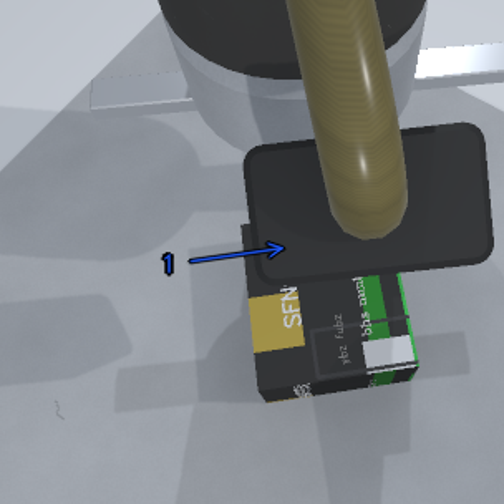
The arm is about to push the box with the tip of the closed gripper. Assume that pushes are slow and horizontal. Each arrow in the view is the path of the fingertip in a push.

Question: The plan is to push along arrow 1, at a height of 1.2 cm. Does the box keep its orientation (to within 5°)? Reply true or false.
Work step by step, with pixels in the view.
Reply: The push goes from (190, 261) to (282, 248).
In the view, it goes mostly right.
The center of mass is at (326, 303).
The push's line passes above the center of mass.
Pushing right, above the center of mass, turns it clockwise.
Answer: false
